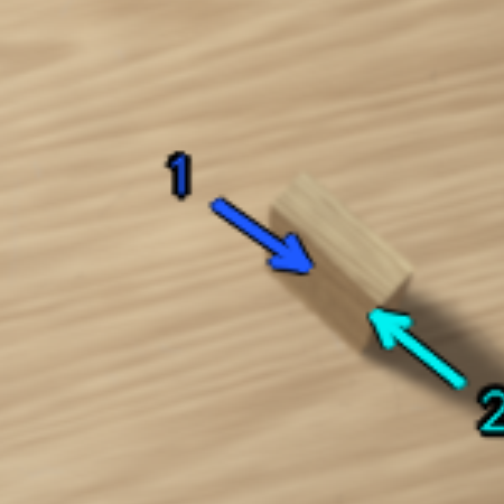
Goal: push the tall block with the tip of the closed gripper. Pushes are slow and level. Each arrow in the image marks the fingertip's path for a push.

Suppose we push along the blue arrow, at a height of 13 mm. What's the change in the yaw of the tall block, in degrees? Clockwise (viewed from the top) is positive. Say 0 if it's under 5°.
0
